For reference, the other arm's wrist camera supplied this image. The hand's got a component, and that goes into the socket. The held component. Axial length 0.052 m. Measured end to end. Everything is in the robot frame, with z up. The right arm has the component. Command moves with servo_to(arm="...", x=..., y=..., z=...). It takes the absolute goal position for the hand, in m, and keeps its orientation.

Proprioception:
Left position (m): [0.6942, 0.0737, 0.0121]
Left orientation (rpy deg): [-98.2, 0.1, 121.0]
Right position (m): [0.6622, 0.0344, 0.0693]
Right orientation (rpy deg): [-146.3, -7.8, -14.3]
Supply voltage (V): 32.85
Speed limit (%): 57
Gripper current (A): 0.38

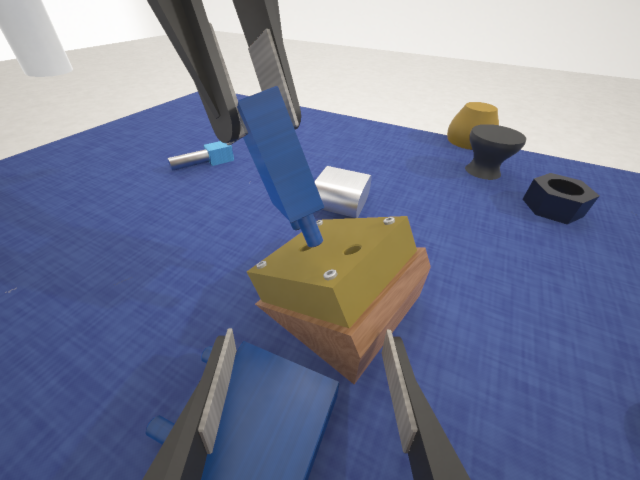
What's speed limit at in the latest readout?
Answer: 57%
